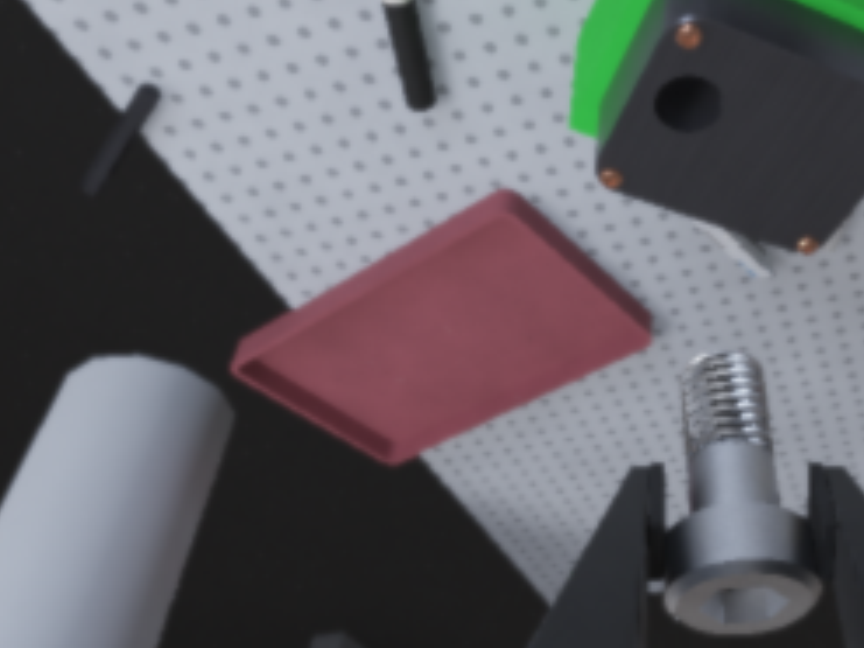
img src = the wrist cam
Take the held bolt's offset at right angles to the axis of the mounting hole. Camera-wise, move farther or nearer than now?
Farther
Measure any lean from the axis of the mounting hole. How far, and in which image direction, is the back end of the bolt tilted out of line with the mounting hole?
2.0° to the right
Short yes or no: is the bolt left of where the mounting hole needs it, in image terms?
No
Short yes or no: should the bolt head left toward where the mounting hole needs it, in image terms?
Yes
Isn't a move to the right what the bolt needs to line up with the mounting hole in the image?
No
